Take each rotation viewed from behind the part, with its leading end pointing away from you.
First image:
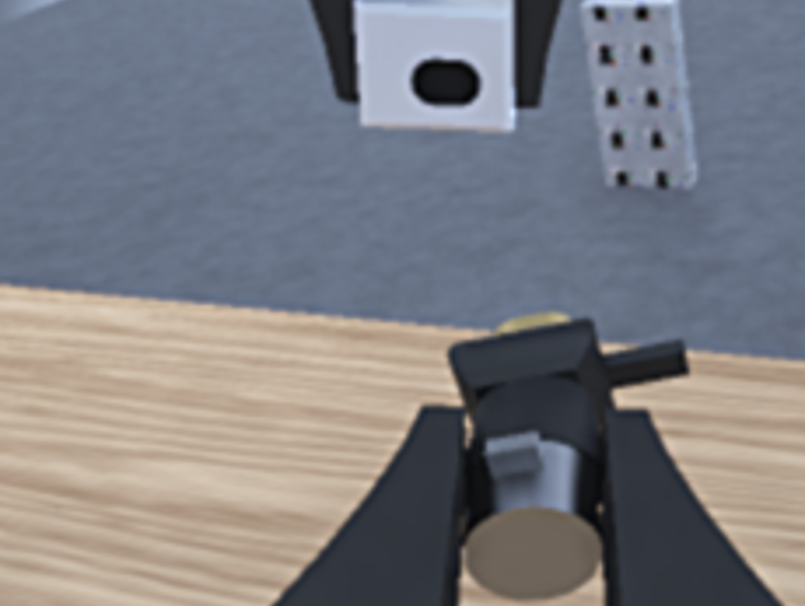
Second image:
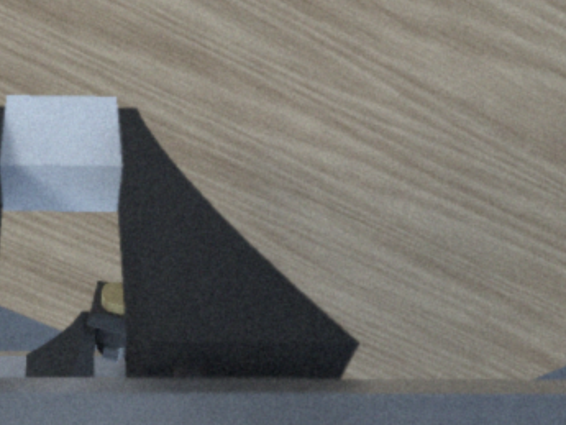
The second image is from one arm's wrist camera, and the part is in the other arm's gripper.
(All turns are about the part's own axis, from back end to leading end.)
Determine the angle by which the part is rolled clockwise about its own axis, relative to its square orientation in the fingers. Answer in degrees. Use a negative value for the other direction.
-14
